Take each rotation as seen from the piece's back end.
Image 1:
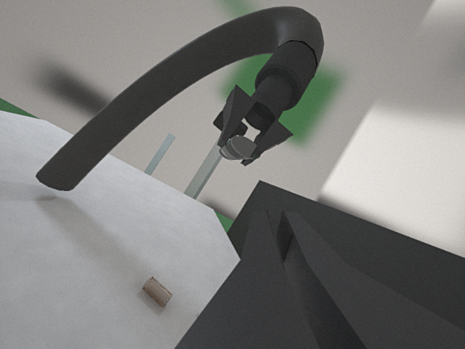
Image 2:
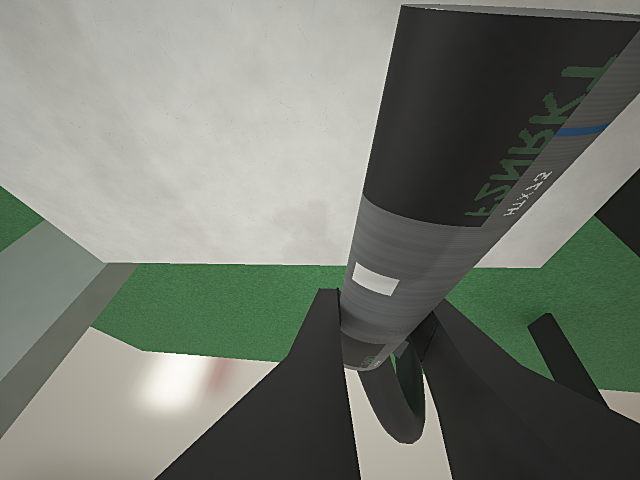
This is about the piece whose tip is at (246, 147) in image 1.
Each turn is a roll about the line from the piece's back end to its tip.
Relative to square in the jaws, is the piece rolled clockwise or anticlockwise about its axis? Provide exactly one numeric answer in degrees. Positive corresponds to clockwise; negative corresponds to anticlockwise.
4
